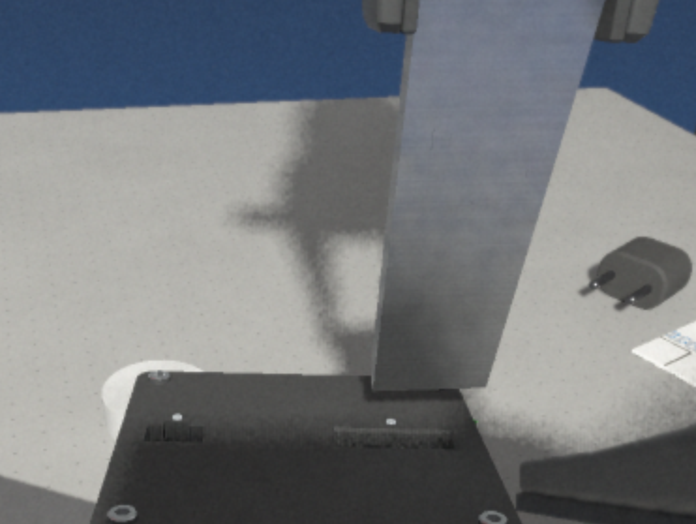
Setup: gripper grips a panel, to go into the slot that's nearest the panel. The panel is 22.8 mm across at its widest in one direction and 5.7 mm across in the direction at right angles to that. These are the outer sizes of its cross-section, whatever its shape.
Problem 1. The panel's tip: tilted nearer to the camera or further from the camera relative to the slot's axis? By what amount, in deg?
Further, 31 deg

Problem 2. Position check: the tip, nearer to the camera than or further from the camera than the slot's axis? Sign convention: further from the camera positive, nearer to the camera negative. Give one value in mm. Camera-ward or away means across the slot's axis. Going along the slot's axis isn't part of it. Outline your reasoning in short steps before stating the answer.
Tip at (427, 378), slot at (395, 438)
Gap along the axis ≈ 13.6 mm
Pushed straight in, it lands at (420, 437)
Its miss has a component of 3.3 px further from the camera
Scale that way ≈ 2.19 px/mm
Offset = 3.3 / 2.19 = 1.5 mm
So: 1.5

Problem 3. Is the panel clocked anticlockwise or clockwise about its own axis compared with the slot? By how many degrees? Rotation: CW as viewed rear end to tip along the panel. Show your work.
Across its tip, its midline runs from (371, 380) to (483, 376)
Matched to the slot, that would run from (371, 379) to (483, 377)
So it's rolled about 0°
So: 0 deg

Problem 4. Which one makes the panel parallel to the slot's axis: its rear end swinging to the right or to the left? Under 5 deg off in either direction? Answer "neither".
neither

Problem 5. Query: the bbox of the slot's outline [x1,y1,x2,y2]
[335, 428, 456, 447]

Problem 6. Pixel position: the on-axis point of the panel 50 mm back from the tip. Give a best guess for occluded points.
(466, 189)

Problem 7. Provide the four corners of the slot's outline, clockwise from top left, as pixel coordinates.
(335, 428), (450, 431), (456, 447), (338, 445)

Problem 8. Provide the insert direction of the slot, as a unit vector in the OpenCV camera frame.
[-0.04, 0.89, 0.46]

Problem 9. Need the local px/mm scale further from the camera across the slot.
2.2

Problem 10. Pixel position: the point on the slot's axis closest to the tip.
(401, 378)

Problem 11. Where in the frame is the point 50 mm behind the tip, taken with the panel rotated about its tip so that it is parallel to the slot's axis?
(458, 118)

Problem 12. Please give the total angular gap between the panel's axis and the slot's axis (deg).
31 deg
